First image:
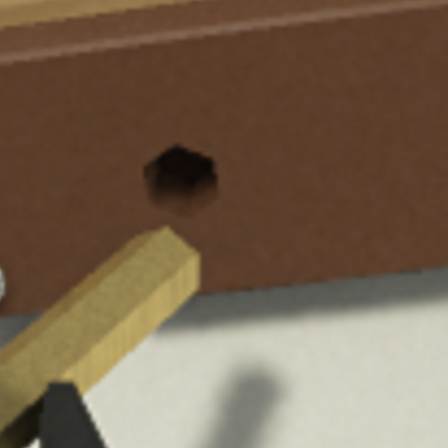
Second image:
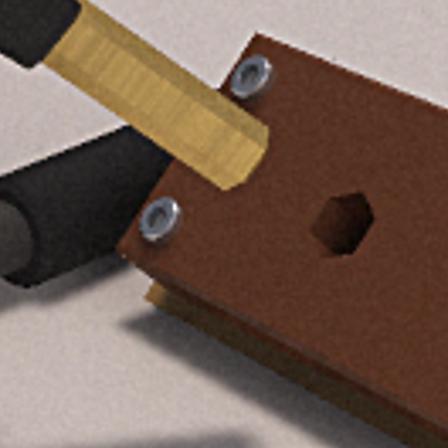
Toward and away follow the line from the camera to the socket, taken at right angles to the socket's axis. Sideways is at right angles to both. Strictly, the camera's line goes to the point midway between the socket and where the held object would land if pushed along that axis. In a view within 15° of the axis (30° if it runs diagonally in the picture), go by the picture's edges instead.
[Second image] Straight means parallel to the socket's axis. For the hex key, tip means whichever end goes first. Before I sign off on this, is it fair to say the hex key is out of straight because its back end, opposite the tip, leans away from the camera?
Yes

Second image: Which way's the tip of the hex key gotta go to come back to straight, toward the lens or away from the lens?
Away

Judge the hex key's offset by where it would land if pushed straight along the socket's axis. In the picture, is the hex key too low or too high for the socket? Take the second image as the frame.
It's too low in the picture.

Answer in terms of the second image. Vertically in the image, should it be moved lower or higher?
Higher

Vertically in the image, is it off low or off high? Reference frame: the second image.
Low
